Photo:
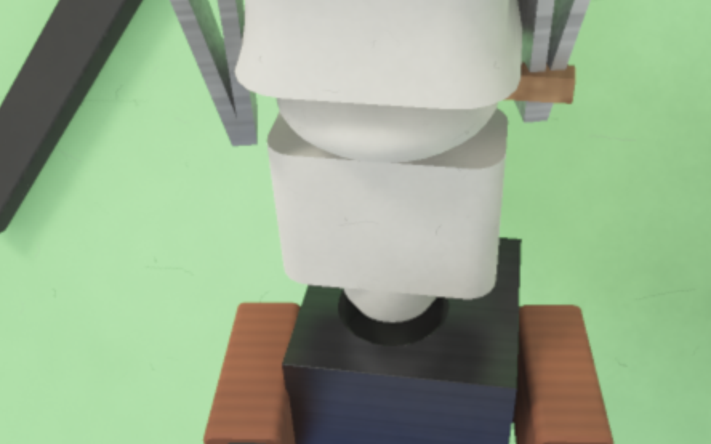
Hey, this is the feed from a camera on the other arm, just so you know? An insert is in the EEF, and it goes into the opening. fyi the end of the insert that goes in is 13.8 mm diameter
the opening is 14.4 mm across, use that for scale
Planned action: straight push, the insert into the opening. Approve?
Yes. It's lined up and straight, so push it straight in.
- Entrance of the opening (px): (393, 304)
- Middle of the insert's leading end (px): (393, 292)
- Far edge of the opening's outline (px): (392, 268)
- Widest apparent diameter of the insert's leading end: 80 px
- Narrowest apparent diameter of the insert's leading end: 57 px
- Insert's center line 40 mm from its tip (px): (386, 28)
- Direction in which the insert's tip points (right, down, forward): [0.01, 0.79, 0.62]
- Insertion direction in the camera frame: [0.00, 0.78, 0.62]
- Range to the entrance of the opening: 11.5 cm
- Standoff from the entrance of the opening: 2.3 mm
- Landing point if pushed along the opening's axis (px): (393, 303)
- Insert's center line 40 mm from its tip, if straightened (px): (388, 28)
